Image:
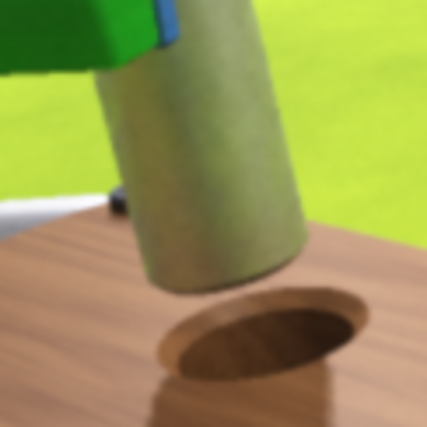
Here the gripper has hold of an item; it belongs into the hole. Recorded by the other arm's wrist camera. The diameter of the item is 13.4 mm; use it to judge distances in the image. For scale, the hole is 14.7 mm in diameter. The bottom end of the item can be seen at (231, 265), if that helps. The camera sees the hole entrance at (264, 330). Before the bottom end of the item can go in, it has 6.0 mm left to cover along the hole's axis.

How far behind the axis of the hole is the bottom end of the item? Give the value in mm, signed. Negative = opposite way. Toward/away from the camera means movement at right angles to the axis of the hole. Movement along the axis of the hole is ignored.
0.7
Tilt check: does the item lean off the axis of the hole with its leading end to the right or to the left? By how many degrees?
Right, 4 degrees
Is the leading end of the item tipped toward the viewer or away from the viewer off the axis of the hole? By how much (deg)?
Toward, 2 degrees
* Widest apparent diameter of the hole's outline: 181 px
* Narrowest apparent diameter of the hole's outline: 70 px
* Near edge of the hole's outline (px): (271, 367)
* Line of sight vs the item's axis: 71 degrees
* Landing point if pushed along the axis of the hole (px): (243, 332)
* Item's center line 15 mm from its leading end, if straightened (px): (201, 93)
